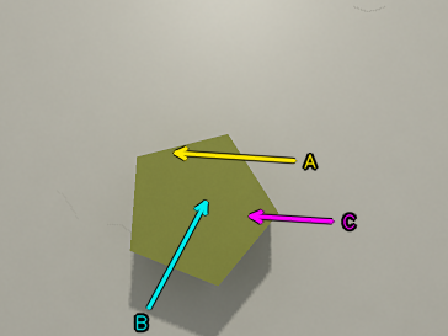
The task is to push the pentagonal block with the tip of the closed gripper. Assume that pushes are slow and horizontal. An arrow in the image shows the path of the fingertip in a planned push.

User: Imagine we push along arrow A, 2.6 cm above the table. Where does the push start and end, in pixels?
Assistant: From (293, 160) to (175, 152)

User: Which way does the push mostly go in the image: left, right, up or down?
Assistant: left

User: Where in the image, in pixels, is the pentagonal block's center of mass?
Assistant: (198, 210)

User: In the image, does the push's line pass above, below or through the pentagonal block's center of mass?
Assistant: Above it

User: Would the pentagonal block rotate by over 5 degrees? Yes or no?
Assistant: Yes
